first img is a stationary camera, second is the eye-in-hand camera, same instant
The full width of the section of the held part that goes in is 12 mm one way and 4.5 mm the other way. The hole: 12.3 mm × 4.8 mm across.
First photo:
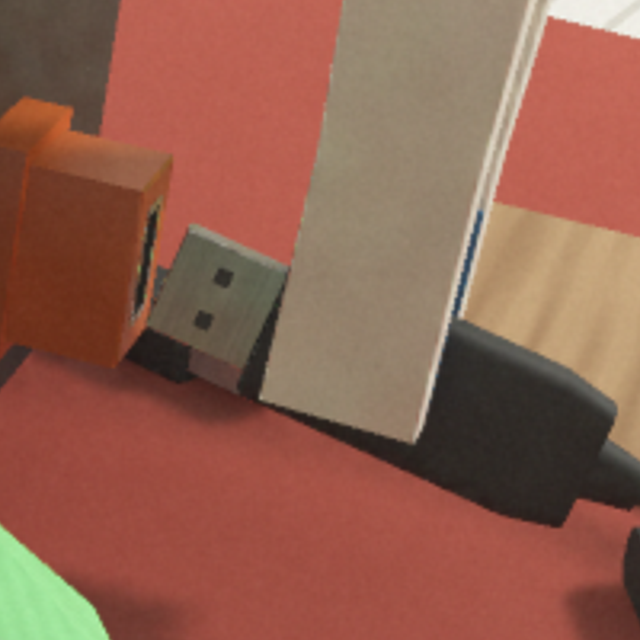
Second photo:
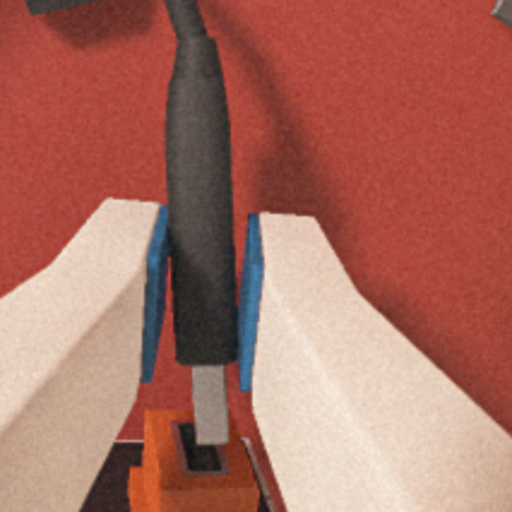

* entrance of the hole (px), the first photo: (145, 261)
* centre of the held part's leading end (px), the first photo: (167, 273)
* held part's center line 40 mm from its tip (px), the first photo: (505, 428)
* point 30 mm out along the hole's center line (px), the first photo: (413, 326)
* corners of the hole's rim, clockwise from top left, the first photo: (159, 203), (143, 304), (132, 319), (148, 216)
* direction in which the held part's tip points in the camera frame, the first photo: [-0.90, -0.41, 0.12]
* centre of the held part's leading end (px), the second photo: (213, 429)
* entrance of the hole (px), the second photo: (198, 446)
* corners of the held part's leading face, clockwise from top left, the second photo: (198, 416), (228, 415), (228, 444), (196, 445)
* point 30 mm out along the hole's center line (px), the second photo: (216, 256)
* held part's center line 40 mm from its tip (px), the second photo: (199, 151)
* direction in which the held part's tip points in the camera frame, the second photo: [0.03, 1.00, 0.09]
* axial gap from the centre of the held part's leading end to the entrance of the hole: 3 mm
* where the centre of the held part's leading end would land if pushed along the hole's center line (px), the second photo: (211, 446)
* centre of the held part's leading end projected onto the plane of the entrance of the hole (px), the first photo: (141, 266)

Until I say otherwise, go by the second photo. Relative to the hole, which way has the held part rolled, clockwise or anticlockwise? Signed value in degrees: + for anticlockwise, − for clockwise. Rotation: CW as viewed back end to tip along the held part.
-11

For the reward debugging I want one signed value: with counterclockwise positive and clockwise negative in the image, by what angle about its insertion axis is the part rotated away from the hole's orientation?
-11°

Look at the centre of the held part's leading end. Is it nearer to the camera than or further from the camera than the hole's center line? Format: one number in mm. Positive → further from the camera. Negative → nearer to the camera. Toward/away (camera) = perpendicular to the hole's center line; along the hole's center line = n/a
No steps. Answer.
0

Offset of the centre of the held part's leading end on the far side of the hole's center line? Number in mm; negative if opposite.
0

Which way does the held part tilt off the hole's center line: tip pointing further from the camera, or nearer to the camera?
nearer

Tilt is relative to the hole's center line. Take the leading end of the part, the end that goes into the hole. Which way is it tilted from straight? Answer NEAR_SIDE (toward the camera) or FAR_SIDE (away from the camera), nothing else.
NEAR_SIDE

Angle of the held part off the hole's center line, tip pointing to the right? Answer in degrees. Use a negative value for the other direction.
8

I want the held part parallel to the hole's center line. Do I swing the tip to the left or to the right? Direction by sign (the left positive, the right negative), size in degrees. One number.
8

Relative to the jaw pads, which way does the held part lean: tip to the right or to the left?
right

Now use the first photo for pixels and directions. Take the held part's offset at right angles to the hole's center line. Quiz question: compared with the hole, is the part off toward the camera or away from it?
Toward it

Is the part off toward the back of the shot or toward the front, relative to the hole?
Toward the front
